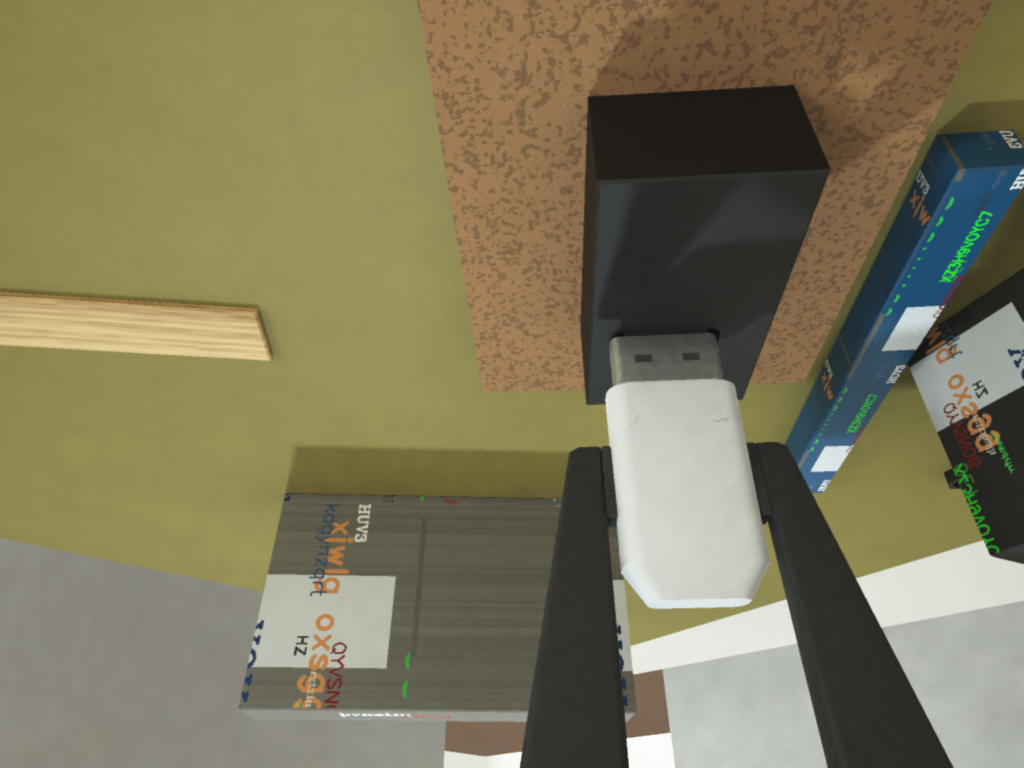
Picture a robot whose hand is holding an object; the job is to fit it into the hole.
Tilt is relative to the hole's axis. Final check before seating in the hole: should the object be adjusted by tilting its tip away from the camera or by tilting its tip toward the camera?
It should be adjusted by tilting its tip 6° away from the camera.

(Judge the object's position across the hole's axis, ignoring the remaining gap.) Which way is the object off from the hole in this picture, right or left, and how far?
Left, 1 mm

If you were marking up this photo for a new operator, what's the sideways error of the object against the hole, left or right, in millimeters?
Left, 1 mm
